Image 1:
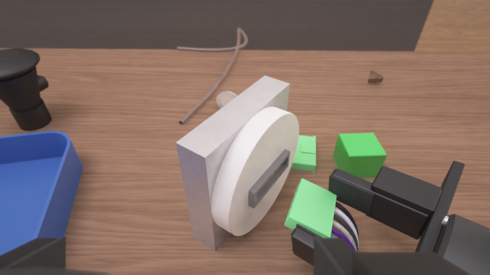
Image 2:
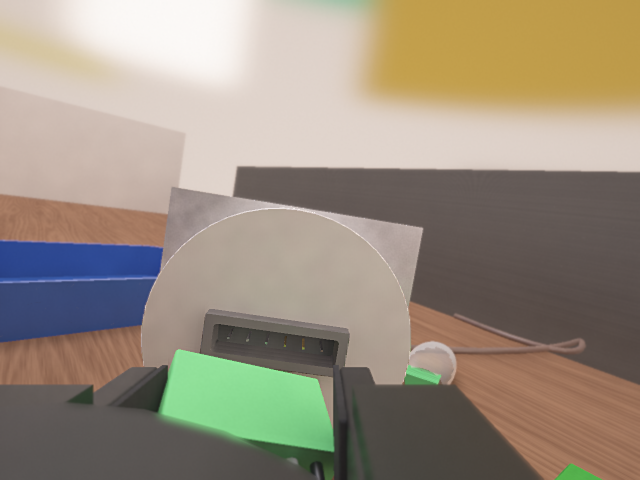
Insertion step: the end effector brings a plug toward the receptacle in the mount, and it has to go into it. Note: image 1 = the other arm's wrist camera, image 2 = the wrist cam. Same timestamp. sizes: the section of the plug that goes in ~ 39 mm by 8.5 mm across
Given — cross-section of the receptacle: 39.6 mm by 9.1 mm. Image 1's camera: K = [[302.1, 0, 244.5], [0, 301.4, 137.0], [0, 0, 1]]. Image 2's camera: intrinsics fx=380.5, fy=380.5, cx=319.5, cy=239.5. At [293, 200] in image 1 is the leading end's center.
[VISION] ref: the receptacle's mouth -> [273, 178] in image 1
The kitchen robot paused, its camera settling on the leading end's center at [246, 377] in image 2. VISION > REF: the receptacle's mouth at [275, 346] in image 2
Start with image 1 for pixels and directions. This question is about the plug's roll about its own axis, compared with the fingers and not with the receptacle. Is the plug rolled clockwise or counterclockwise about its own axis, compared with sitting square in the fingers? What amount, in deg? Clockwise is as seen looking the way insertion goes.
Clockwise, 23 degrees
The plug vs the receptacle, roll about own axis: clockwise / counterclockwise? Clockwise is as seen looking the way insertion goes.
Clockwise
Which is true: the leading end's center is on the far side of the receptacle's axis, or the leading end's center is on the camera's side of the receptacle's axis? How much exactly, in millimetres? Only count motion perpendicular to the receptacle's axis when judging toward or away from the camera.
Camera's side, 2 mm
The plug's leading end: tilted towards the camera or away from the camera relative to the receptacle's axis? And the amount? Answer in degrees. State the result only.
Towards, 17 degrees
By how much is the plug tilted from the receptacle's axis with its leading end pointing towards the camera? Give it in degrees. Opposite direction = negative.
17
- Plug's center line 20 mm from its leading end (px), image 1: [323, 214]
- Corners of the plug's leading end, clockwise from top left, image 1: [302, 177], [289, 216], [283, 225], [297, 186]
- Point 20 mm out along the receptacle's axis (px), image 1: [300, 192]
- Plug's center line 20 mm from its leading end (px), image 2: [249, 438]
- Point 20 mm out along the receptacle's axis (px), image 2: [270, 373]
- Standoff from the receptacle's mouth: 18 mm
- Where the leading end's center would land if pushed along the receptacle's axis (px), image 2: [254, 351]
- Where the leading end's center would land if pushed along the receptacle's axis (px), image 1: [268, 187]
